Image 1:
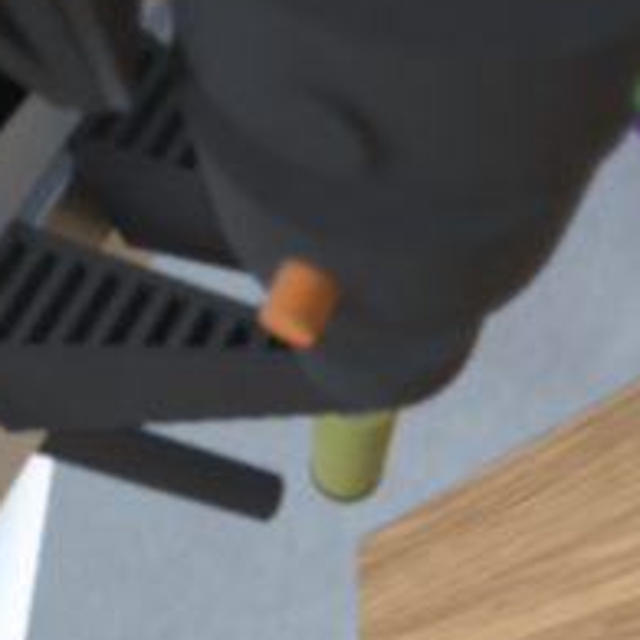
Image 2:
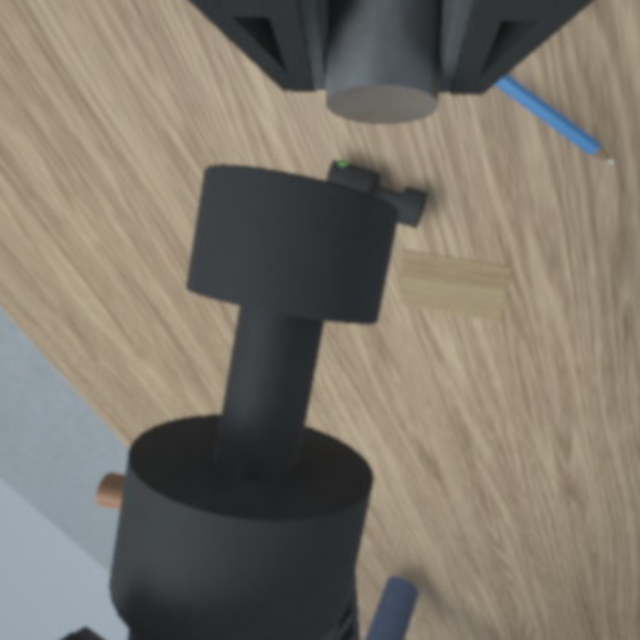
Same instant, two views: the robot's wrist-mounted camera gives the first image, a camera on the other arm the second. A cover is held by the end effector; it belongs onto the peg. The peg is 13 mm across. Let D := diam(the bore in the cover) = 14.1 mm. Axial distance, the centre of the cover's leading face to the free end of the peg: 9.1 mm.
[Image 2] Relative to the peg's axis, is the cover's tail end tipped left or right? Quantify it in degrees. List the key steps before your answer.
Leading end at [305, 192]
50 mm back along its center line: [240, 552]
If it were straight, that would be at [297, 559]
The difference has a component of 57.4 px left
At about 7.24 px/mm, that's 57.4 / 7.24 = 7.9 mm
Its tail end leans asin(7.9 / 50) = 9° that way, so its leading end points right
=> left, 9°
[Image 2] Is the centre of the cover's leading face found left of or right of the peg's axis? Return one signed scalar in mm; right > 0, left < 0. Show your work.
Leading end at [305, 192], peg at [381, 106]
Gap along the axis ≈ 9.1 mm
Pushed straight on, it lands at [306, 118]
Its miss has a component of 74.4 px left
Scale that way ≈ 8.24 px/mm
Offset = 74.4 / 8.24 = 9.0 mm
=> -9.0
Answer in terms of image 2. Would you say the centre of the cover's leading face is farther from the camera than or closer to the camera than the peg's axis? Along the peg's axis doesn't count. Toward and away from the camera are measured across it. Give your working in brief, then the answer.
Image 2: leading end at [305, 192], peg at [381, 106]
Image 1: leading end at [383, 319], peg at [374, 286]
Let g be the gap along the axis, d the offset away from image 2's camera, and s the offset to the right in image 2
s ≈ -9.0 mm
In image 2 it looks 10.2 mm out along the axis: 0.95 g + 0.32 d + 0.03 s = 10.2
In image 1 it looks 1.9 mm across the axis (right is positive): 0.93 d + 0.37 s = 1.9
Solving: g = 9.1 mm, d = 5.6 mm
=> farther
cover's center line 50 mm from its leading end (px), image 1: [402, 53]
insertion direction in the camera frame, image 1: [-0.03, 0.27, 0.96]
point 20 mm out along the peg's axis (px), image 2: [375, 279]
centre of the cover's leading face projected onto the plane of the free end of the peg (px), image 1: [377, 352]
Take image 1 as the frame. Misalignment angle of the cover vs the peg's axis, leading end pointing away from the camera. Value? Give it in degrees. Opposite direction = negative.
9
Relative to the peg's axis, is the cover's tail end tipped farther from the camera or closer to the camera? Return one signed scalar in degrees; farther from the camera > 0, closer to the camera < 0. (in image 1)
-9
